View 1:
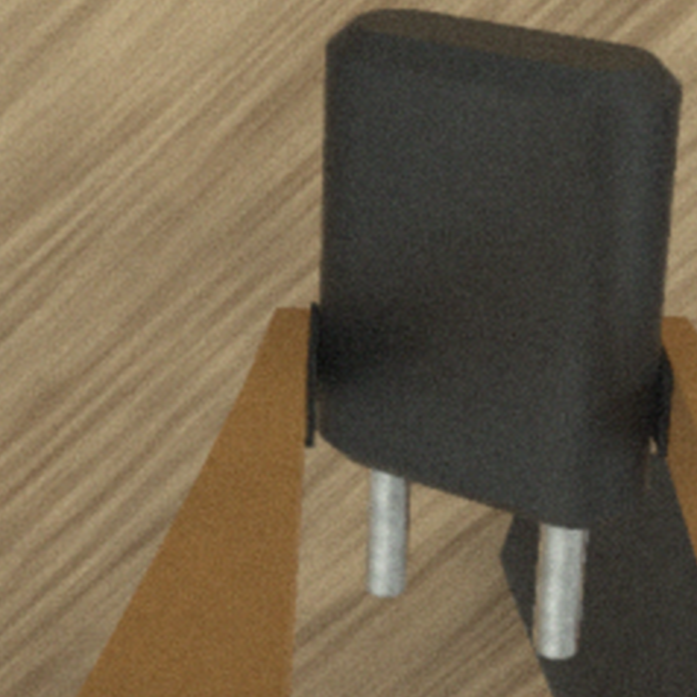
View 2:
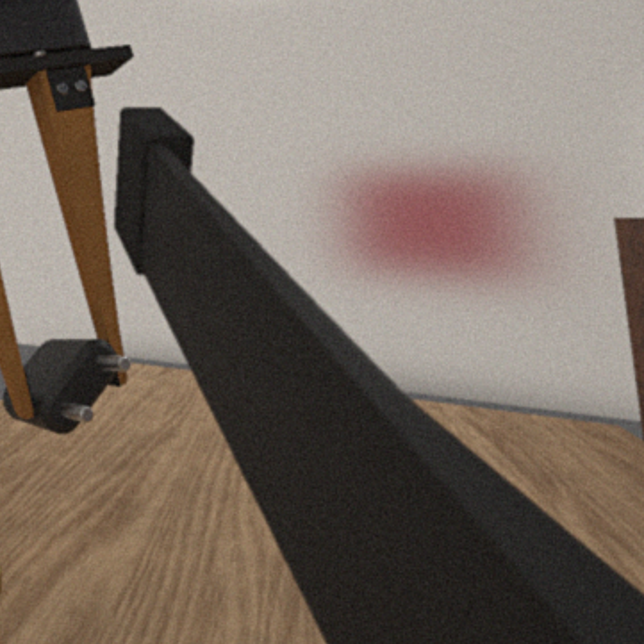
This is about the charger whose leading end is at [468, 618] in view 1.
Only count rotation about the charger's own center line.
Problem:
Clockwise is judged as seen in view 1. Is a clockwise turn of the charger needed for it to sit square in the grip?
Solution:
No
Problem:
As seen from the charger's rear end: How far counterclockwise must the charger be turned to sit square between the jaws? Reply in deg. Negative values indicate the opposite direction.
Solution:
31
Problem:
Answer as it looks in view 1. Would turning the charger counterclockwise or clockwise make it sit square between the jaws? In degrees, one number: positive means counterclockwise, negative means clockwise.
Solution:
31
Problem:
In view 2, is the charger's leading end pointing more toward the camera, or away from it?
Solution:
Toward
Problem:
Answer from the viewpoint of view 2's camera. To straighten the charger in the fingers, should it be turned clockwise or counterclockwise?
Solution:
Clockwise
